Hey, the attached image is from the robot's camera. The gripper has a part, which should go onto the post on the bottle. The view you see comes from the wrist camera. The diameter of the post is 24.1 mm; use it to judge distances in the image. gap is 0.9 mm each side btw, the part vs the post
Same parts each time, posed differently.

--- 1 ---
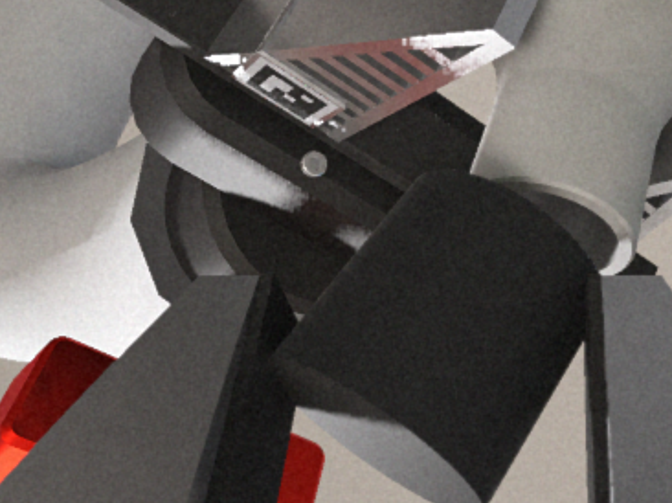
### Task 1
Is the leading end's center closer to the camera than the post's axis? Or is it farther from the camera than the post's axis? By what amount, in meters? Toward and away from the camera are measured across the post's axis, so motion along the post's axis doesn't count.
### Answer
closer, 0.0015 m

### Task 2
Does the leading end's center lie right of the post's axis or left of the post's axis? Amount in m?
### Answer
left, 0.0044 m
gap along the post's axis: 0.0042 m

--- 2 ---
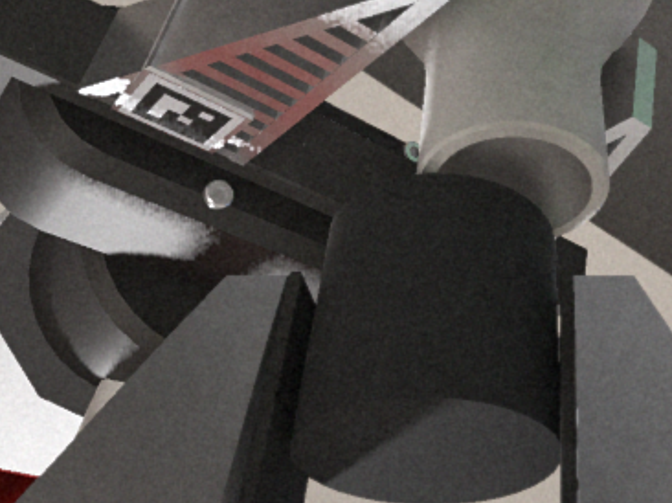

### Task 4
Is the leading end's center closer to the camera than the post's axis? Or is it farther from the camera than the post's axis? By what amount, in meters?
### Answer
farther, 0.0079 m

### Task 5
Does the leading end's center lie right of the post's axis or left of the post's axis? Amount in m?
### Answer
left, 0.0085 m
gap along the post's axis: 0.0026 m

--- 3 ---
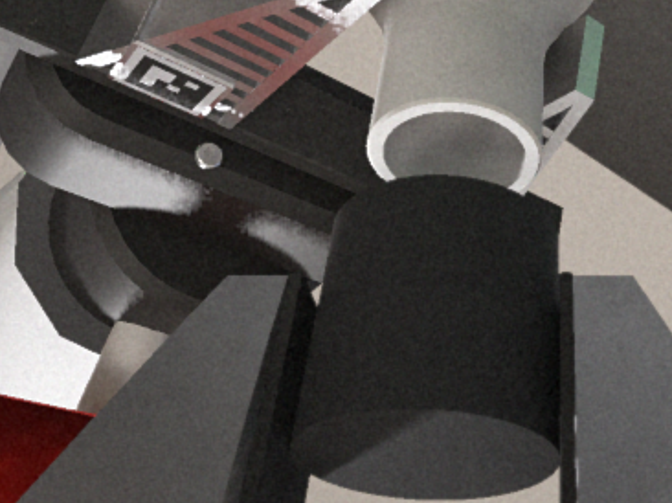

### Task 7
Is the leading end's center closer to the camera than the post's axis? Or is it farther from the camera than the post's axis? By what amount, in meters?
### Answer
0.0000 m

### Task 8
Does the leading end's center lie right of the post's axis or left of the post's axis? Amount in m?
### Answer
0.0000 m
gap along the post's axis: 0.0131 m

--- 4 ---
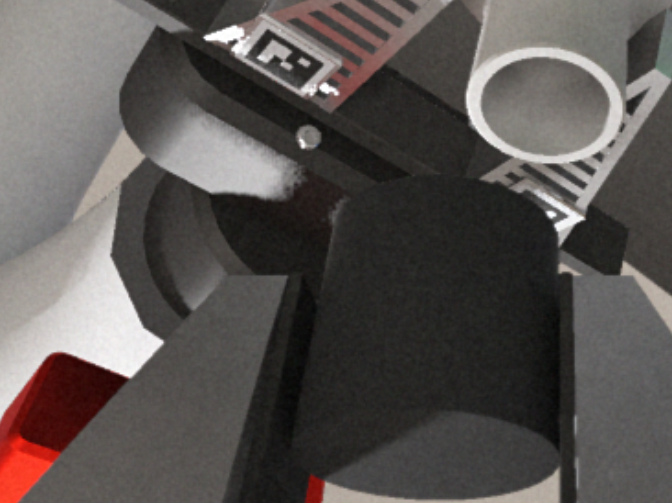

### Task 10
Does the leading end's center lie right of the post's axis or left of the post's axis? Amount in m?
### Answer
left, 0.0103 m
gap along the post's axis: 0.0266 m

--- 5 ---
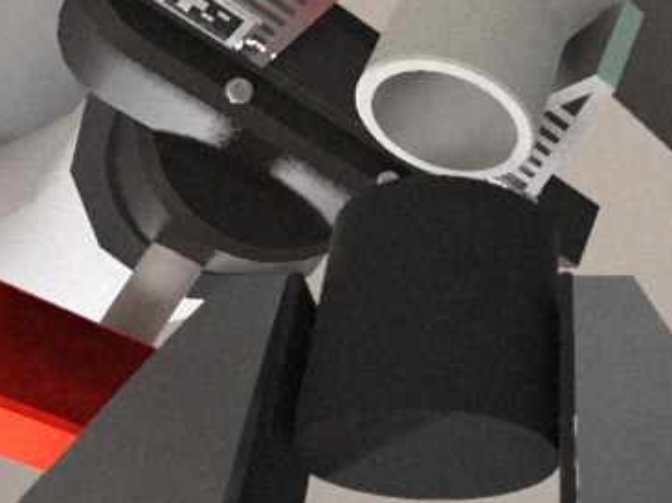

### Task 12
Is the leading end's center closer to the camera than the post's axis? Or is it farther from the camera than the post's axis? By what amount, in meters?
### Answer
farther, 0.0073 m

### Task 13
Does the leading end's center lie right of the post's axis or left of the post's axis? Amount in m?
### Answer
right, 0.0053 m
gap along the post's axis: 0.0117 m

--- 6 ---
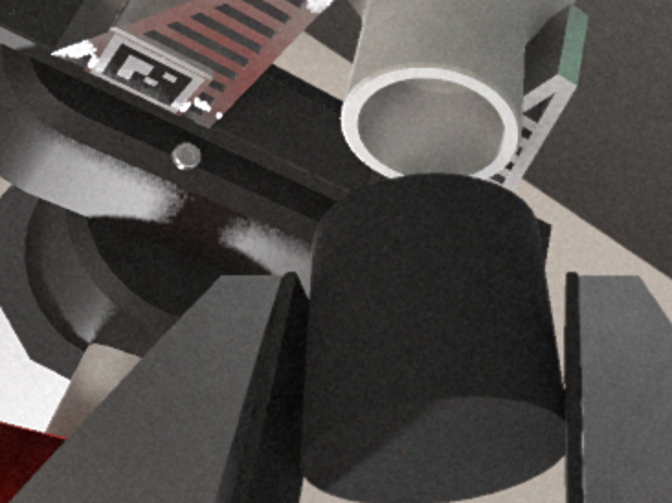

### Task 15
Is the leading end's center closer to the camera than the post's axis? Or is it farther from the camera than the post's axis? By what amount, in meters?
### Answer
farther, 0.0060 m

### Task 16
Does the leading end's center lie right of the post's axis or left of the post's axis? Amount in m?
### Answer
right, 0.0014 m
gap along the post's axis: 0.0135 m

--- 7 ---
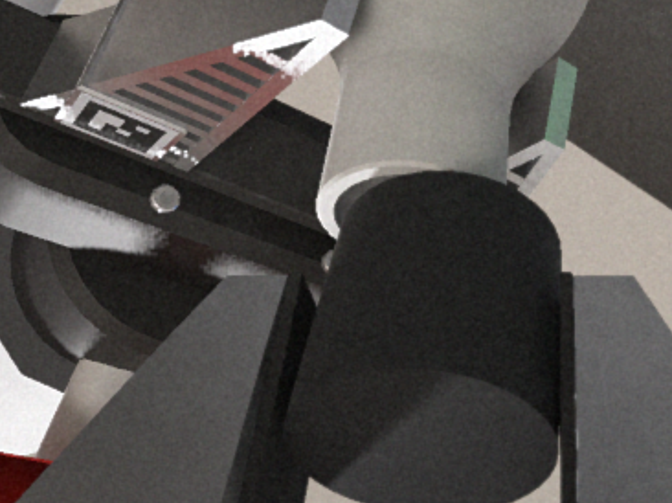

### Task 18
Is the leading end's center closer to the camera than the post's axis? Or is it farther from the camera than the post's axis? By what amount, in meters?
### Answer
farther, 0.0020 m

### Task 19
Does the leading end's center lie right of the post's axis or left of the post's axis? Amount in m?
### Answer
right, 0.0055 m
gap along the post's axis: 0.0028 m

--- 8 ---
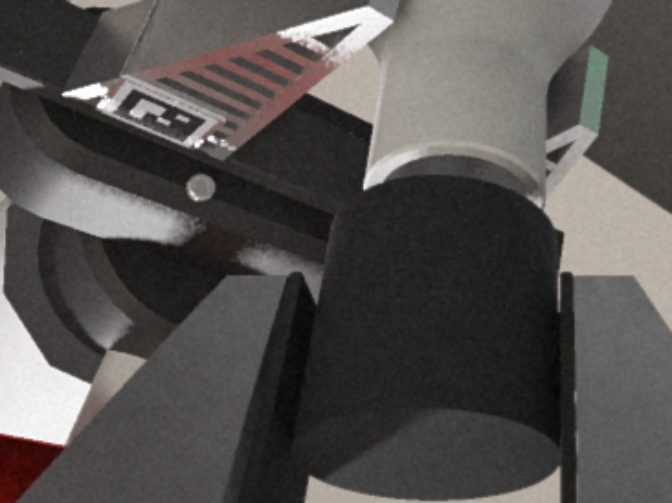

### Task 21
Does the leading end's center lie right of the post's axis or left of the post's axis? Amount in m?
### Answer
left, 0.0008 m
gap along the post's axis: 0.0061 m
